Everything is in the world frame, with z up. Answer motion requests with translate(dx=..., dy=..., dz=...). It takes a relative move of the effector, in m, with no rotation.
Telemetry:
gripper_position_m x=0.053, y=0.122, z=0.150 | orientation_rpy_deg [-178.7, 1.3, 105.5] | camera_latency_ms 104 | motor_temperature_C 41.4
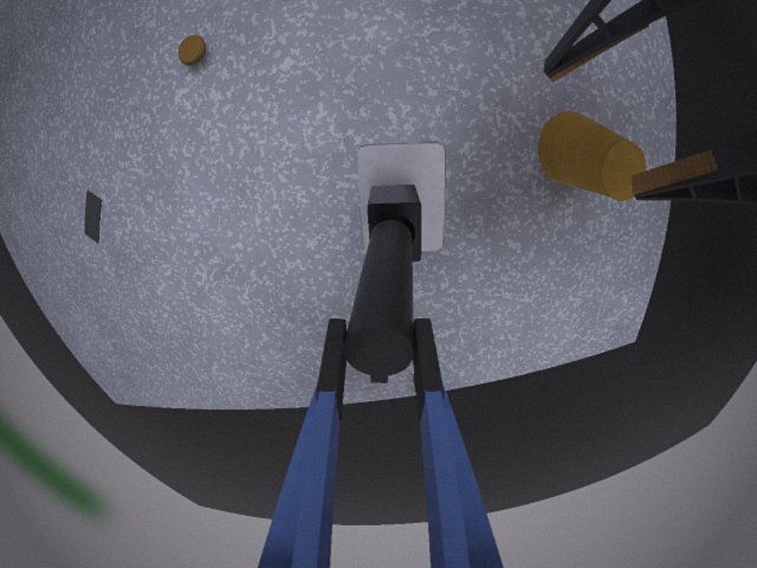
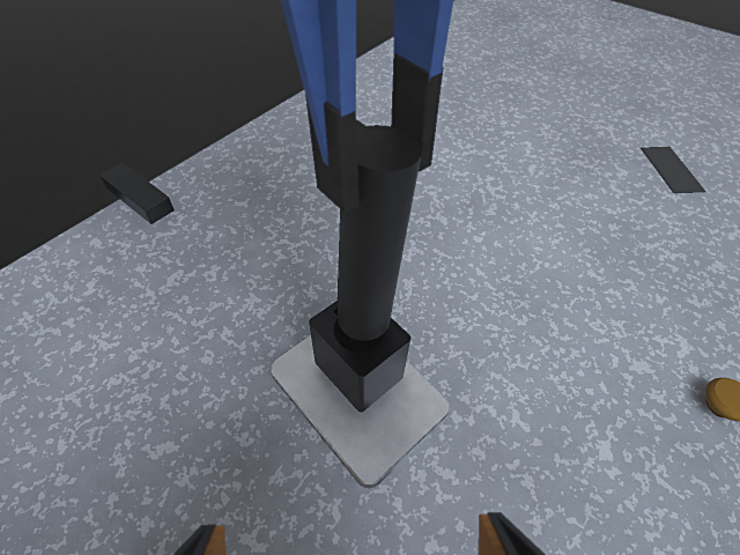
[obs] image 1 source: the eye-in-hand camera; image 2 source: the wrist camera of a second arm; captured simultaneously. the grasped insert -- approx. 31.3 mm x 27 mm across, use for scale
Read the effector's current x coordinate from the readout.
0.053 m

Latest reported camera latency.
104 ms

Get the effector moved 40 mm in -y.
translate(dx=0.000, dy=-0.040, dz=0.000)
